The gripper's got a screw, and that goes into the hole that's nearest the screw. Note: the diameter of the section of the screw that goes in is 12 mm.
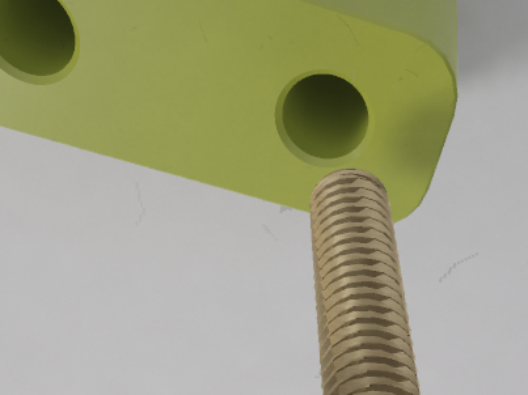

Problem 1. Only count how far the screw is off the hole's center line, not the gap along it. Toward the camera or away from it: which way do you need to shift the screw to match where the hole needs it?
Toward
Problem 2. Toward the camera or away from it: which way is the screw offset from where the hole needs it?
Away
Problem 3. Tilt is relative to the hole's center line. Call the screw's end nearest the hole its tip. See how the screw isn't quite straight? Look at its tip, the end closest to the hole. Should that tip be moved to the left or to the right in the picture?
Right
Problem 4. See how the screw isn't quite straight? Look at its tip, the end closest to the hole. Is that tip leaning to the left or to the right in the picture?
Left
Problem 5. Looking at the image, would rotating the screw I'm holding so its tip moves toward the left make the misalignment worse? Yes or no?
Yes
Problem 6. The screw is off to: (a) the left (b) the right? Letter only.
b
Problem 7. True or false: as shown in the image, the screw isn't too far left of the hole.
True
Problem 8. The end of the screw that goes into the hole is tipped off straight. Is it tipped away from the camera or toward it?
toward
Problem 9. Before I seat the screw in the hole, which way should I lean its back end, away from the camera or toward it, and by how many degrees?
Toward the camera, by 5.2 degrees.
